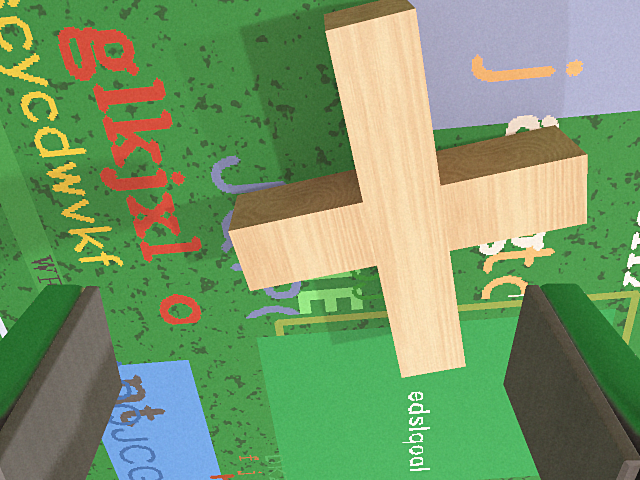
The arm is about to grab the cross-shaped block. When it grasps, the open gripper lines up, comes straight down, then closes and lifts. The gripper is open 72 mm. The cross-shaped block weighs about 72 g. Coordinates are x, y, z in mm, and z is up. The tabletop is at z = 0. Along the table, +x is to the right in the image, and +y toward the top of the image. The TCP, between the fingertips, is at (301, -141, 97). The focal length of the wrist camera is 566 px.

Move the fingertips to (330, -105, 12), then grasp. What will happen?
It's held firmly, and lifts cleanly.

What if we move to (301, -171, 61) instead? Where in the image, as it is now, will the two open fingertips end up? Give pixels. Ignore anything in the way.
(176, 334) and (450, 333)

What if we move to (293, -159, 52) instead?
(146, 279) and (419, 278)

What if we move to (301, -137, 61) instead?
(157, 223) and (468, 223)
